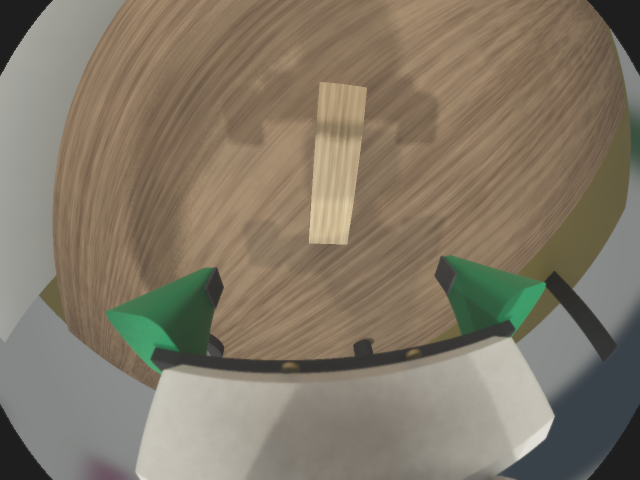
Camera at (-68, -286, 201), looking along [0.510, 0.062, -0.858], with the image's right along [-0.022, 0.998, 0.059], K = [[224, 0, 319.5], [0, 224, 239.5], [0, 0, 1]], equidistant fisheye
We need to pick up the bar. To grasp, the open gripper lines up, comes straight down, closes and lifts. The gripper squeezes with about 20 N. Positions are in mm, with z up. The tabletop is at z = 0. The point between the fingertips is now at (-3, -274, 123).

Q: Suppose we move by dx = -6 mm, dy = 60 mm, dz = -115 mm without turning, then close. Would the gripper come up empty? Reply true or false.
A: true

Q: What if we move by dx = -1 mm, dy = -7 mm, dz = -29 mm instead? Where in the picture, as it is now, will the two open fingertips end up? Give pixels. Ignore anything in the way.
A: (224, 242) and (405, 235)

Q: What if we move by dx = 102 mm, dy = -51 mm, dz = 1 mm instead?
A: (200, 368) and (329, 373)

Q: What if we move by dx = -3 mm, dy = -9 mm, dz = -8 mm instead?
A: (207, 261) and (417, 252)
